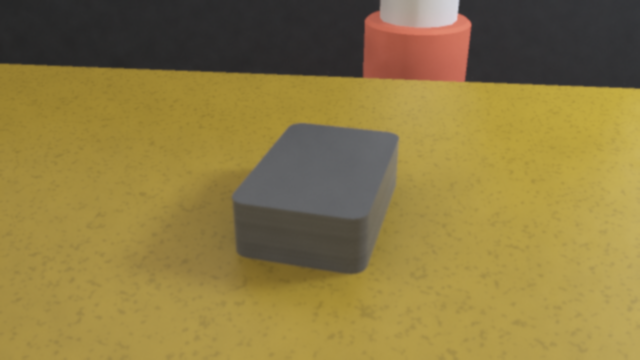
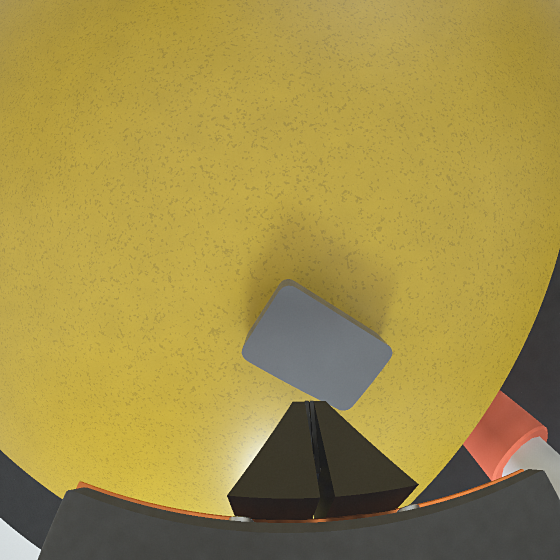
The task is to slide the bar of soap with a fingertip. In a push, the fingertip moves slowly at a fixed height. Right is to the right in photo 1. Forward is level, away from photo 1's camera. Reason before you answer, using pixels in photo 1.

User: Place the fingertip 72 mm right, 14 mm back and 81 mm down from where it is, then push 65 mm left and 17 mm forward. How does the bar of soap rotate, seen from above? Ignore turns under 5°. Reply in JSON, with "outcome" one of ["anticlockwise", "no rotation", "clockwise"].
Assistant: Center of mass: [323, 188]
Path: [487, 212] to [319, 191]
Looking along the push, its line passes 14 mm left of the center of mass.
Pushing on the left turns it clockwise.
Answer: {"outcome": "clockwise"}
